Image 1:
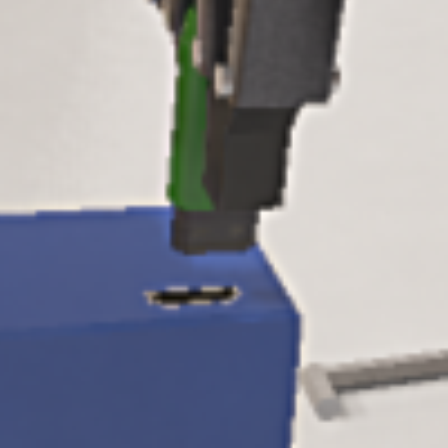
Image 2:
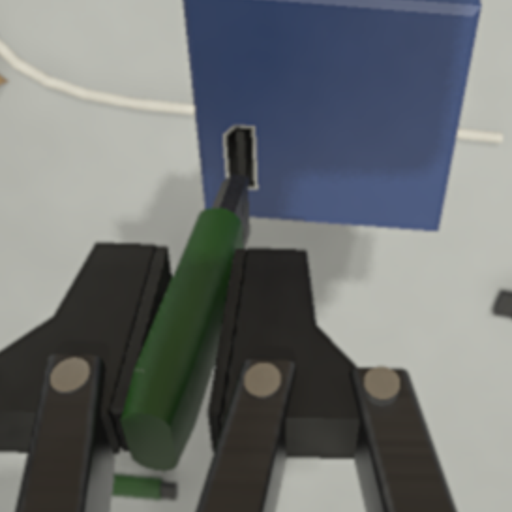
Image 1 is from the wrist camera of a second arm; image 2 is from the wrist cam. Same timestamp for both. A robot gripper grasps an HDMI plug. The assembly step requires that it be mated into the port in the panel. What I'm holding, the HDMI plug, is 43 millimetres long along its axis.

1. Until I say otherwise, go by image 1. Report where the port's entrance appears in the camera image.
(194, 296)

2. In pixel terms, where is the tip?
(214, 247)

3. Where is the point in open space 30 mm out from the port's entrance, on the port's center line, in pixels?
(205, 127)

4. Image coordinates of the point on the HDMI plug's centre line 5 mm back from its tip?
(216, 220)

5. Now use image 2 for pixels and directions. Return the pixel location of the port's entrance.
(240, 157)

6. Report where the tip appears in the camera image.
(236, 202)

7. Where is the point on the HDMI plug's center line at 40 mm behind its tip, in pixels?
(156, 424)

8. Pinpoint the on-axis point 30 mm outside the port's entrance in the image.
(202, 294)

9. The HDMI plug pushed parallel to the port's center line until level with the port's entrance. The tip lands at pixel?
(245, 170)

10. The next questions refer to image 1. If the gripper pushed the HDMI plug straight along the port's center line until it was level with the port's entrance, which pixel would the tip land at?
(210, 293)

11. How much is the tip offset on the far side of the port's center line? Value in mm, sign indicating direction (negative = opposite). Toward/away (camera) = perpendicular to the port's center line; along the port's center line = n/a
1

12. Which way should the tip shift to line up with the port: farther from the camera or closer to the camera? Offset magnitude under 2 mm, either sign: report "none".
none

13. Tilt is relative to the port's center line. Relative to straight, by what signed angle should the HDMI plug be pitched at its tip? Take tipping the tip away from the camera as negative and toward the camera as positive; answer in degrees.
+4°

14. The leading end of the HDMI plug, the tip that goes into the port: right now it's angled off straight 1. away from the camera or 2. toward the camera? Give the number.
1

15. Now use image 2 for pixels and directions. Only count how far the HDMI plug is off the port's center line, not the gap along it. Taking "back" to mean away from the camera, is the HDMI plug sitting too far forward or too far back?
too far back

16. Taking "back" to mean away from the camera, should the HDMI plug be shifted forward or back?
forward
